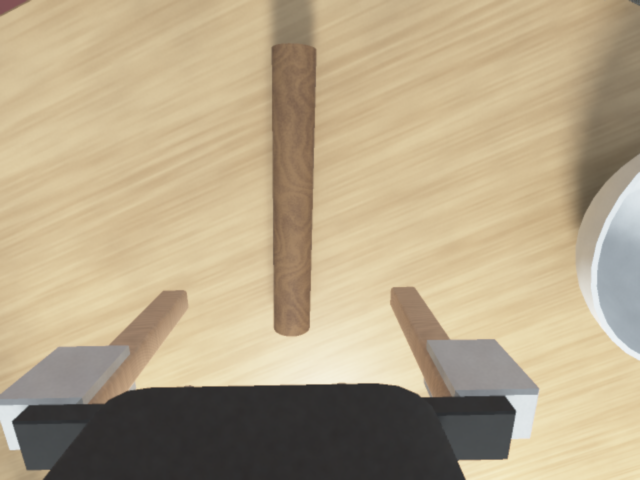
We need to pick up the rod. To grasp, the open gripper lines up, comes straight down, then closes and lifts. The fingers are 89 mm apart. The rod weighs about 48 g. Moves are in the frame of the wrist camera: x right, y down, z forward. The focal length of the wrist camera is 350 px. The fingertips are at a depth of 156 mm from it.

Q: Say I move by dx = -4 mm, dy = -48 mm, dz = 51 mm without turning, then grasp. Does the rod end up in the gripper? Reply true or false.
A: false

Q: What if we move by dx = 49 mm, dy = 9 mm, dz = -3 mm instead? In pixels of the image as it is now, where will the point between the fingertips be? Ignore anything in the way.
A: [401, 319]

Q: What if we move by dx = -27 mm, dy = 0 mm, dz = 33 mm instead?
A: [245, 287]

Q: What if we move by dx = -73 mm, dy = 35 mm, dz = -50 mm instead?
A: [34, 439]

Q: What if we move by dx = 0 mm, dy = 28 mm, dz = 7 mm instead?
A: [291, 354]

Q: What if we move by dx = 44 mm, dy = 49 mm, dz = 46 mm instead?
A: [372, 369]

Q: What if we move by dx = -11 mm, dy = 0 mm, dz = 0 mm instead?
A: [265, 296]

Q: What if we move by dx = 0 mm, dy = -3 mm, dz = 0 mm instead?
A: [289, 290]
